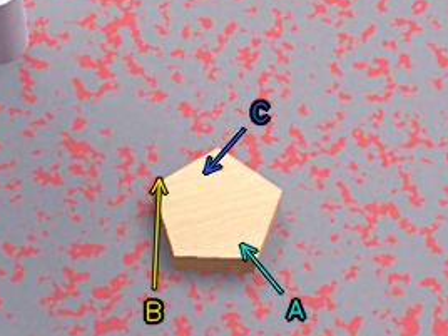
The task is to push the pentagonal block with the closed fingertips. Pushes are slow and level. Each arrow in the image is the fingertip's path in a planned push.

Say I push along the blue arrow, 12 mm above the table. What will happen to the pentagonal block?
It slides, and turns counterclockwise by about 20° (seen from above).
